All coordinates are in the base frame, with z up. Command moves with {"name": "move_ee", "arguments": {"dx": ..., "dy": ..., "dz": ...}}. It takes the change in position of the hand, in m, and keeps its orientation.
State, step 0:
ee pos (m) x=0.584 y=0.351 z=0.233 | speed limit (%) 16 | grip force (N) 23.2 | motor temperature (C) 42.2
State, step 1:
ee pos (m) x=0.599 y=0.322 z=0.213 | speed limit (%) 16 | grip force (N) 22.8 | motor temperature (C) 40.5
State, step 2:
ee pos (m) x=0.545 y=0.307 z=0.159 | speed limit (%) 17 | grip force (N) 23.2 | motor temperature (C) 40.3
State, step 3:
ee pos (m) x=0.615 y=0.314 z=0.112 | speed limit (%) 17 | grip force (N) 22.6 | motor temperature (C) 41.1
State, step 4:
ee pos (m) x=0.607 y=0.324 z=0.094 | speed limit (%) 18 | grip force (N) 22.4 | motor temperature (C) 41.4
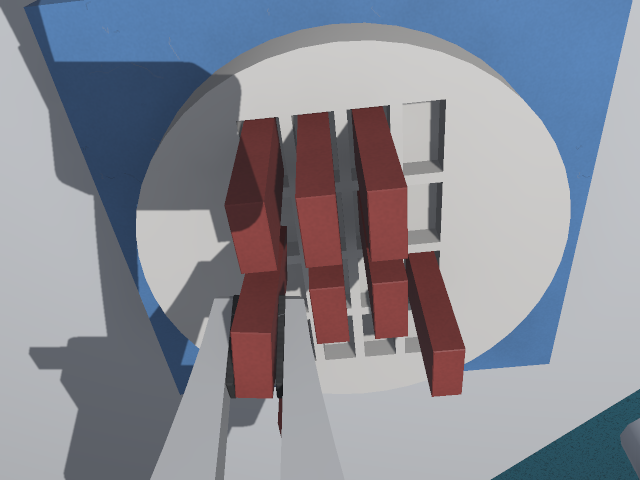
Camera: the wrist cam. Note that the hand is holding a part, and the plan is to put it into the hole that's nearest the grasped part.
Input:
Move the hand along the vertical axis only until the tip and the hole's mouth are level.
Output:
{"name": "move_ee", "arguments": {"dx": 0.000, "dy": 0.000, "dz": -0.009}}
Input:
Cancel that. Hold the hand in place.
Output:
{"name": "move_ee", "arguments": {"dx": 0.000, "dy": 0.000, "dz": 0.000}}
